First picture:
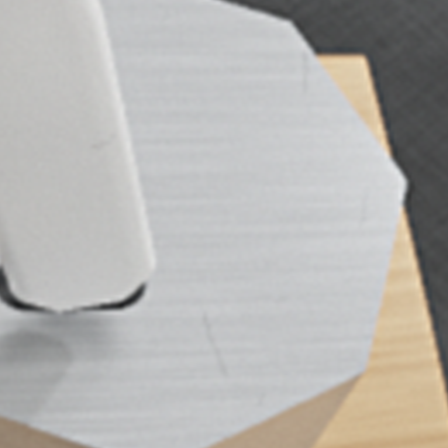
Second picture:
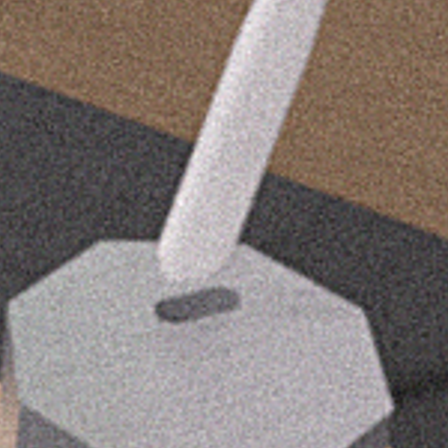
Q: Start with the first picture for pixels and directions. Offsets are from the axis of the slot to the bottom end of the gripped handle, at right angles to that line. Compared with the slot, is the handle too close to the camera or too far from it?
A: Too close
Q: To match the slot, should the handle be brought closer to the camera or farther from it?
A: Farther
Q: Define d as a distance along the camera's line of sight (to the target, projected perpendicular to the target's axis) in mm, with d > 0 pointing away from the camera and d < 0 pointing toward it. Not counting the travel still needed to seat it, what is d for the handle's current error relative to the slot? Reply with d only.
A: -2.5
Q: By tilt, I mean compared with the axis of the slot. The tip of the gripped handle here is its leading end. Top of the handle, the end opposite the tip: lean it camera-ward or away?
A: Away
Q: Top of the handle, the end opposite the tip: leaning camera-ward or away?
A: Camera-ward
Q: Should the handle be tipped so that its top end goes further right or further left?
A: right
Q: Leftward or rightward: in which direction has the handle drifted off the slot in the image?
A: Rightward
